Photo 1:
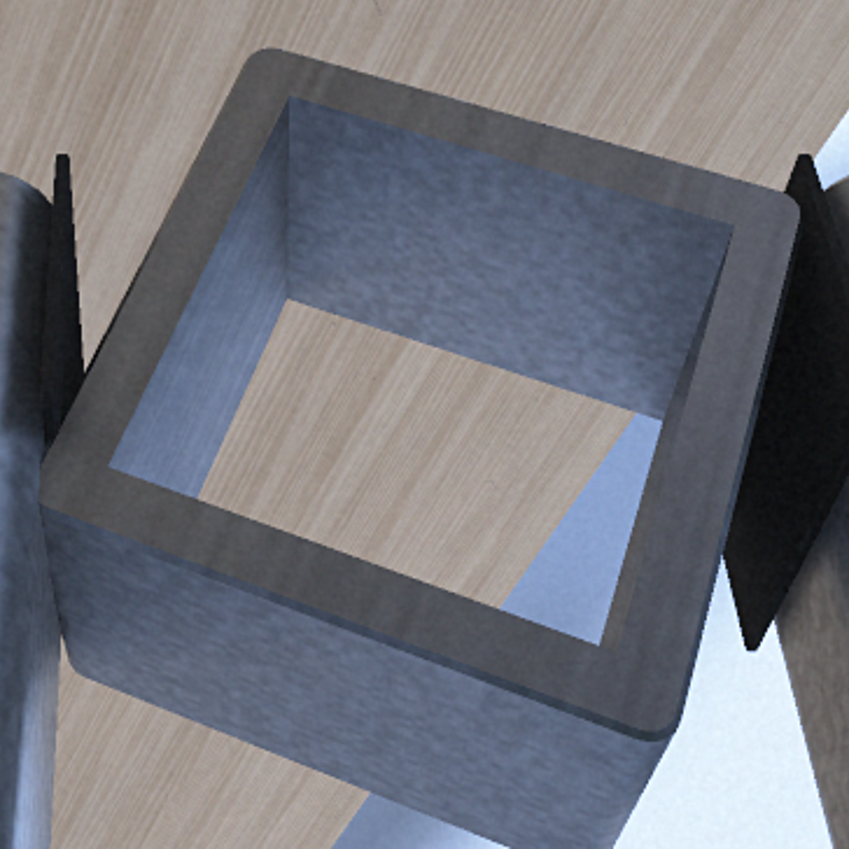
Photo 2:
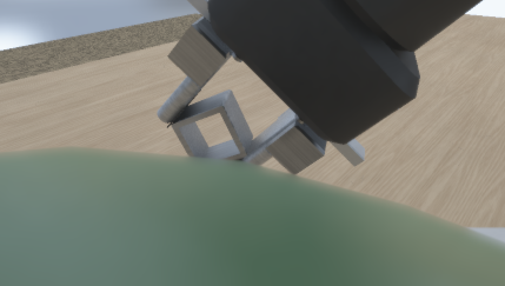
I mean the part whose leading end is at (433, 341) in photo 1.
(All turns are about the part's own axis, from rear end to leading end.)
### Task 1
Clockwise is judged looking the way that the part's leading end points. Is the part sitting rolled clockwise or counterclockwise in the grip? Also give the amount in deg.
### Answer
23 degrees counterclockwise
